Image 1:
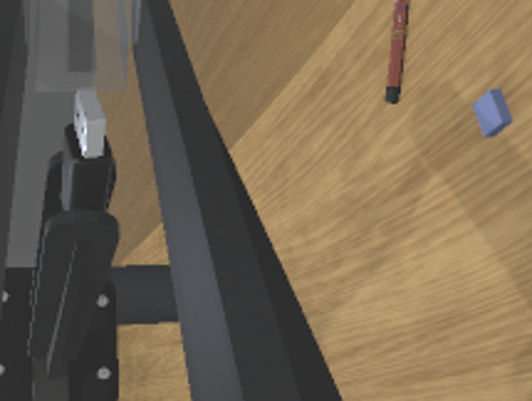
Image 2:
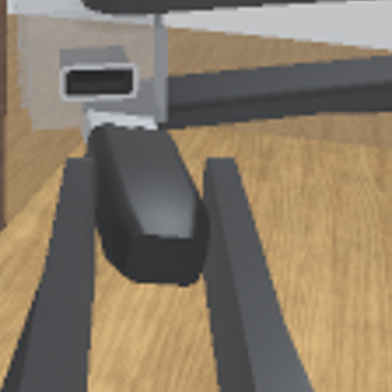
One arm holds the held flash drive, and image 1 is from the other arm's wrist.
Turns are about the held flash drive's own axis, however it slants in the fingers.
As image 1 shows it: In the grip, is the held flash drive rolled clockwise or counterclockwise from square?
counterclockwise

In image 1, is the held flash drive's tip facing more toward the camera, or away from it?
toward

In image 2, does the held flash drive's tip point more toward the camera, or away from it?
away
